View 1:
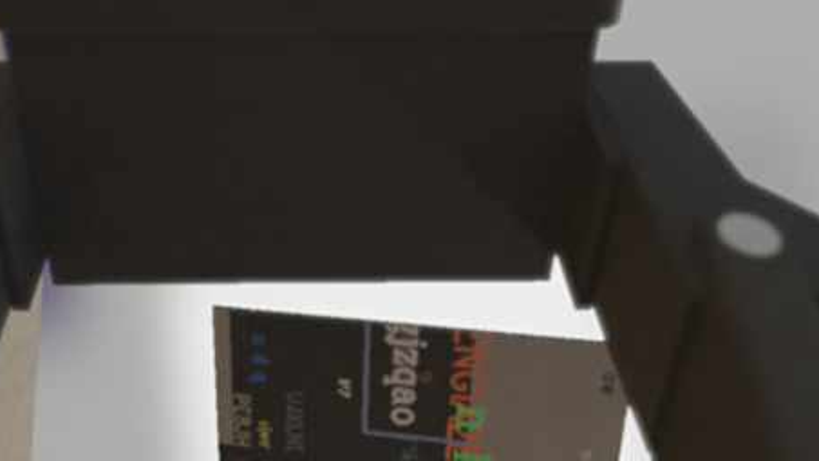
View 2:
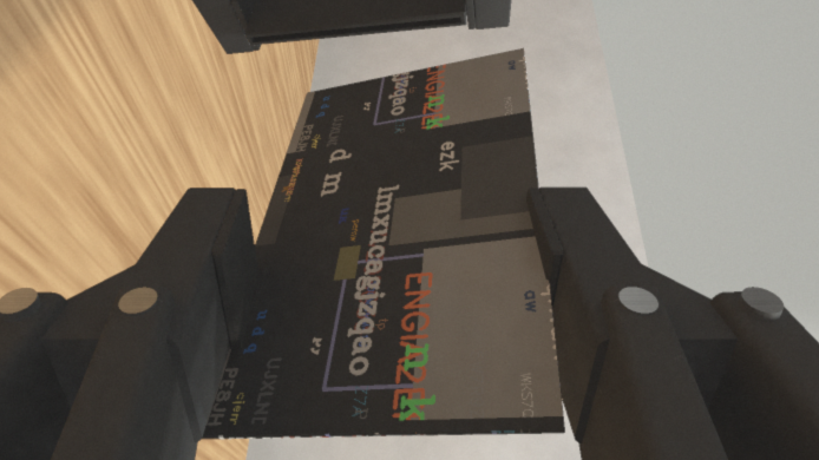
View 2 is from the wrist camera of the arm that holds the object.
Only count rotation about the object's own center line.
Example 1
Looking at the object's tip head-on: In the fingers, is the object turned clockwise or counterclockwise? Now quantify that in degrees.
Clockwise, 18°
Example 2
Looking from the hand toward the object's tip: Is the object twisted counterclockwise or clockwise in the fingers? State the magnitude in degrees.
Counterclockwise, 18°
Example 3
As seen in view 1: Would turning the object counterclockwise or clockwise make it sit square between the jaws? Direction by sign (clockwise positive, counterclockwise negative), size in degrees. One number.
-18
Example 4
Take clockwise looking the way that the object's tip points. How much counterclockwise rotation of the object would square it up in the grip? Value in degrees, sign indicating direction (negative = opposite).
-18
